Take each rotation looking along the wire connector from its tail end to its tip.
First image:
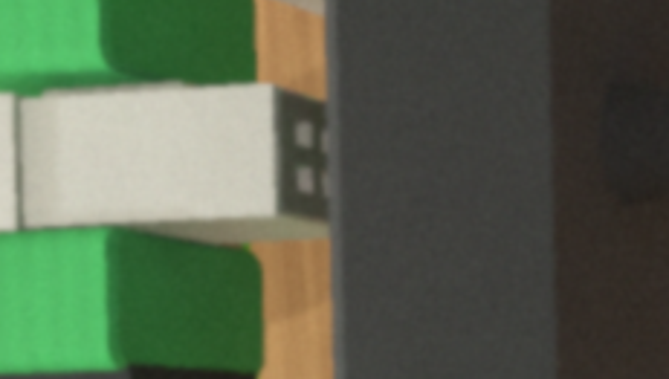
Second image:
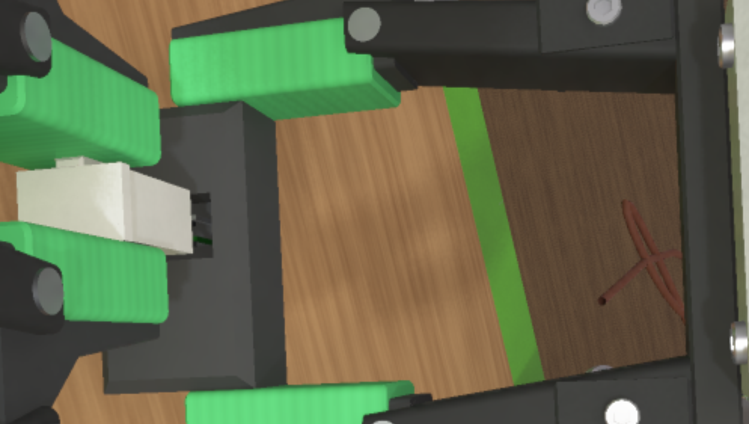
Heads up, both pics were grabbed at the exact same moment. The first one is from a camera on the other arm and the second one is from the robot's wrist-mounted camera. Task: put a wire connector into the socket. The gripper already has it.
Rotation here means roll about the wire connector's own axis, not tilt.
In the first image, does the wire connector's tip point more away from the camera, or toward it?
toward
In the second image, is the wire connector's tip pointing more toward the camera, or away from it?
away
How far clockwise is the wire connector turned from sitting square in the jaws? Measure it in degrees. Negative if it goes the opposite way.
0
